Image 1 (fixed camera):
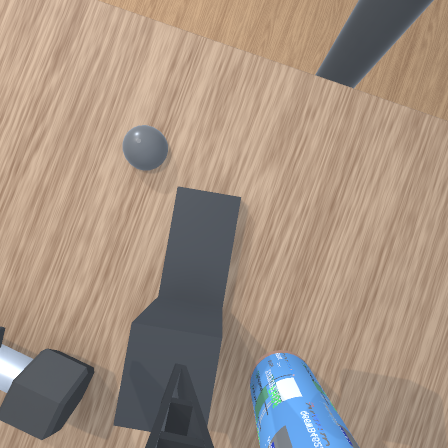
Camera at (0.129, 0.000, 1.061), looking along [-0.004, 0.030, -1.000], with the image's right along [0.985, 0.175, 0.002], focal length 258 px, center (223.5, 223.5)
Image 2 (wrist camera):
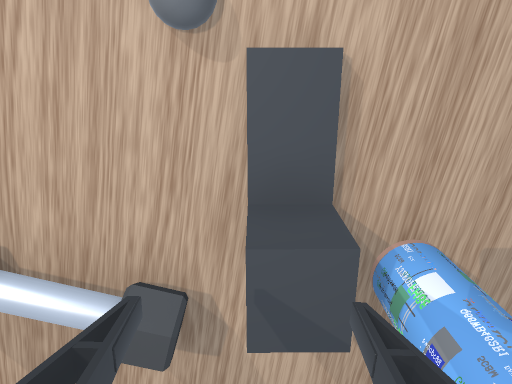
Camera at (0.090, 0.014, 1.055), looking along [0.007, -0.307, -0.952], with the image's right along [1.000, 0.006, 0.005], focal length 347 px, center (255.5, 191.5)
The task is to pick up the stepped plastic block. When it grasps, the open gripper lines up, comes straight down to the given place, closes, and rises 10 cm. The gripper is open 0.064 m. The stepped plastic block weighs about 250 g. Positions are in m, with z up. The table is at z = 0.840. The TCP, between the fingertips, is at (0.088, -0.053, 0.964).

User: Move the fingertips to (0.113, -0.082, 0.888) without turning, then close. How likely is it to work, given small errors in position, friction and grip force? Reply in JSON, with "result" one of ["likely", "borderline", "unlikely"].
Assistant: {"result": "likely"}

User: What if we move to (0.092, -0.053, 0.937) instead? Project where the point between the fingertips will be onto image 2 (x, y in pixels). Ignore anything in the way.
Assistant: (259, 264)

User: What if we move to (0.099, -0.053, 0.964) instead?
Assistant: (281, 309)

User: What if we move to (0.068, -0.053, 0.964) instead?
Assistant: (180, 309)

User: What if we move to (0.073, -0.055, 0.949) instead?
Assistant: (205, 286)
